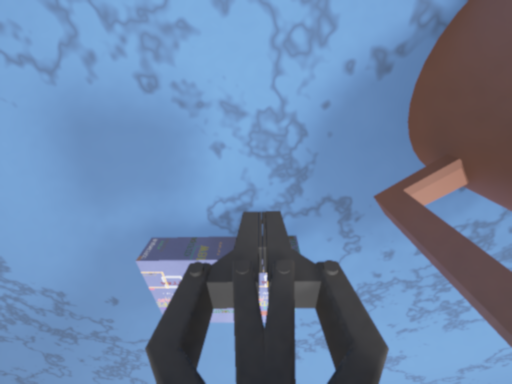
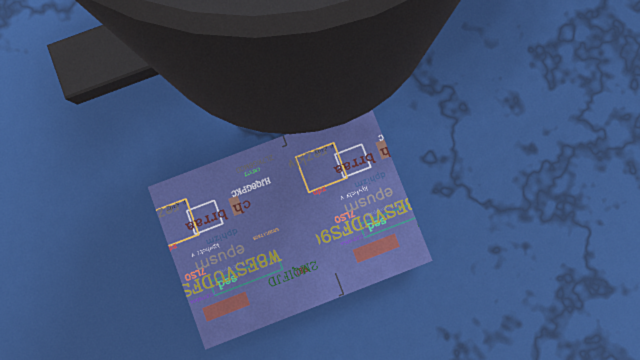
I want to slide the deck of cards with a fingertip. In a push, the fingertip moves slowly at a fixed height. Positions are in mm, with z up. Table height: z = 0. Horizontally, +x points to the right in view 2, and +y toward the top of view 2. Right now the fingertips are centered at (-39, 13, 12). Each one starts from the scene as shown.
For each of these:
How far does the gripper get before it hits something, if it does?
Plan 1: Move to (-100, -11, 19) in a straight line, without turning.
All the way
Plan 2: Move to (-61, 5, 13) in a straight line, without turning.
All the way
